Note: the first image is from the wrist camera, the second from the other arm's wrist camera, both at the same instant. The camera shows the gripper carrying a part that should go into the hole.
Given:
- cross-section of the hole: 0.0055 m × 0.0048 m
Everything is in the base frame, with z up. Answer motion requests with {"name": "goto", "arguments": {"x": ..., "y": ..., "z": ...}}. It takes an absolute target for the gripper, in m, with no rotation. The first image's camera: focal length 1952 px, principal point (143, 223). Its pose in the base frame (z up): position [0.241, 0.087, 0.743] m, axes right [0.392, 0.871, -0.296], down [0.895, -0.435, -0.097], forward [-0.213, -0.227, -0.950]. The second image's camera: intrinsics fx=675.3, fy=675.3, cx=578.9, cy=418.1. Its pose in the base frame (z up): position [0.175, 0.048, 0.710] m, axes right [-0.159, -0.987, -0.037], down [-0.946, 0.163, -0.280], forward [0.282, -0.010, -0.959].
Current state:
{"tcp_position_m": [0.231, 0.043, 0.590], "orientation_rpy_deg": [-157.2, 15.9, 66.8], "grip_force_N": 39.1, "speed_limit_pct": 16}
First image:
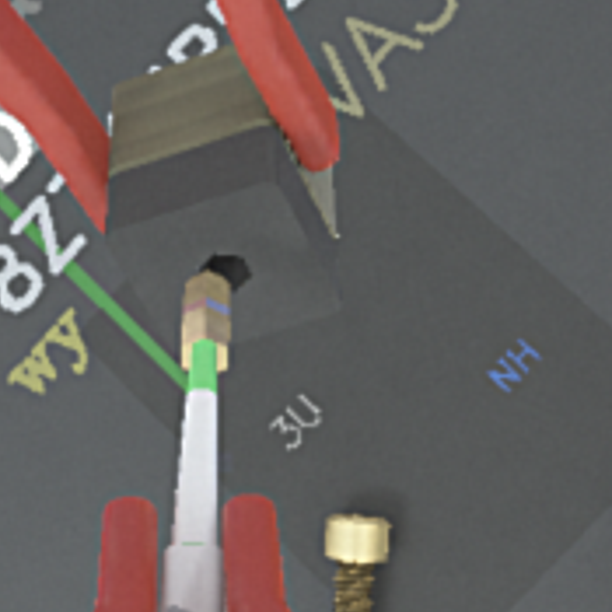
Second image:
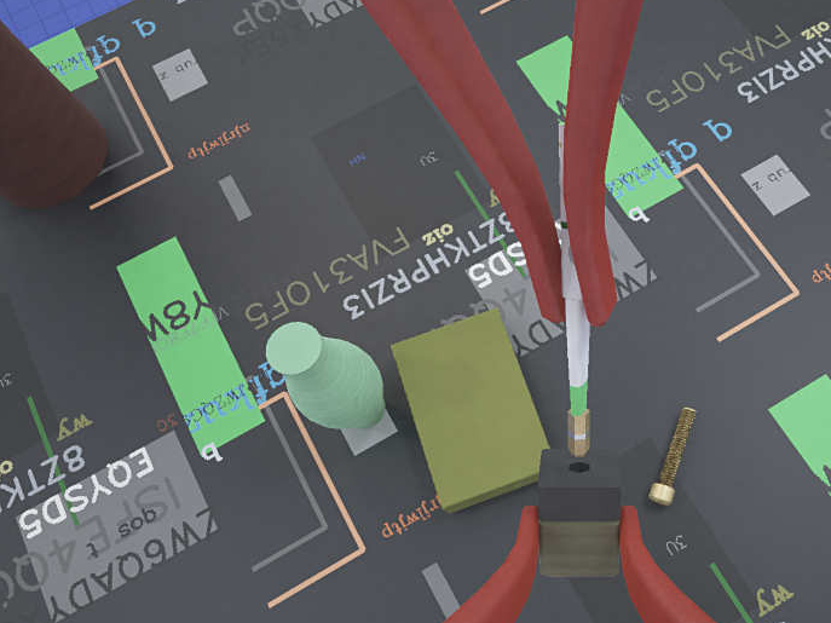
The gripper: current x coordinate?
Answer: 0.231 m
